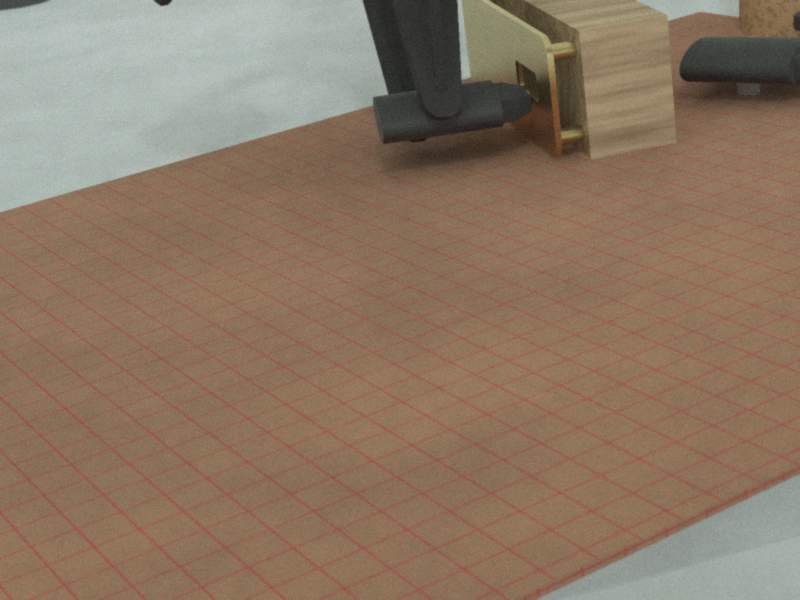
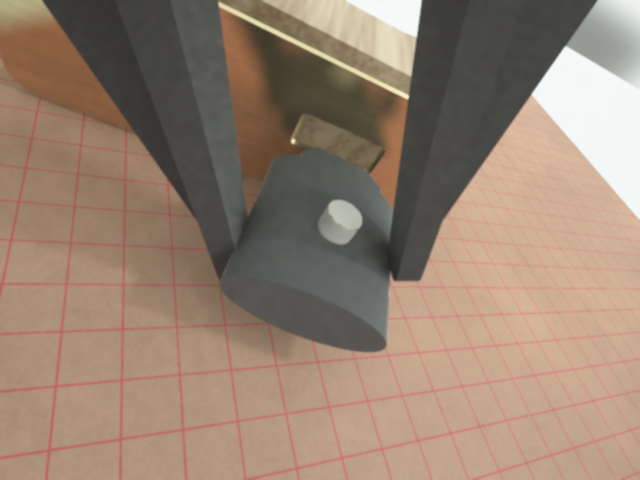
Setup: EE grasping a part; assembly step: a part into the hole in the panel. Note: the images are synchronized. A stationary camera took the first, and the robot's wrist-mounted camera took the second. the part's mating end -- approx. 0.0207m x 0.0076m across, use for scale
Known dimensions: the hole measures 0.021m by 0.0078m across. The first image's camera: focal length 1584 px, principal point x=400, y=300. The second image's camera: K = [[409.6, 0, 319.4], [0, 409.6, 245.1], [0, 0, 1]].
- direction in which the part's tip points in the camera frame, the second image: [0.16, -0.70, 0.70]
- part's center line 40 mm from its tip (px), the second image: x=311, y=289
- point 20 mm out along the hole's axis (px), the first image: x=463, y=92
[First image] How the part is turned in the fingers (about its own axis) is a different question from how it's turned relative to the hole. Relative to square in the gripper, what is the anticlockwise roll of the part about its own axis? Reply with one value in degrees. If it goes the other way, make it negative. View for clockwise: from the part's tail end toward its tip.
-25
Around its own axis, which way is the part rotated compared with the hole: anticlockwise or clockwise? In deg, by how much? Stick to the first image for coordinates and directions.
0 degrees
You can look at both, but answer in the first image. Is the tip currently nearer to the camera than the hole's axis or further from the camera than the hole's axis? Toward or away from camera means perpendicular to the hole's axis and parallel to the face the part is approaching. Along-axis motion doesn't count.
nearer
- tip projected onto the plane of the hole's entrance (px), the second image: x=339, y=163
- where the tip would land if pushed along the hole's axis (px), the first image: x=530, y=97
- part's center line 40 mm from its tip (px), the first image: x=398, y=117
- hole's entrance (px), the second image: x=338, y=145
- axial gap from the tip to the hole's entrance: 1.1 mm
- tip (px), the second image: x=339, y=166
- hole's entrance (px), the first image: x=526, y=80
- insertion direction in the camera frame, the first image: [0.97, -0.20, 0.15]
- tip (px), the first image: x=527, y=98
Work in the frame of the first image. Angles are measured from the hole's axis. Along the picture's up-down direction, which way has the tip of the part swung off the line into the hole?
Downward
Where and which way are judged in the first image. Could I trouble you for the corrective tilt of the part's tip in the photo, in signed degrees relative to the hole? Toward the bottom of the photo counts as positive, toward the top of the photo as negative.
-2°
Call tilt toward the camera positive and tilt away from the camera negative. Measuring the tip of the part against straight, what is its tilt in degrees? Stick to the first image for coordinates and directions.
+6°
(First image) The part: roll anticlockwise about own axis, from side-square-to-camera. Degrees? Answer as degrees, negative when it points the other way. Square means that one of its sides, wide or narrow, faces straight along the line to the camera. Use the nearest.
-15
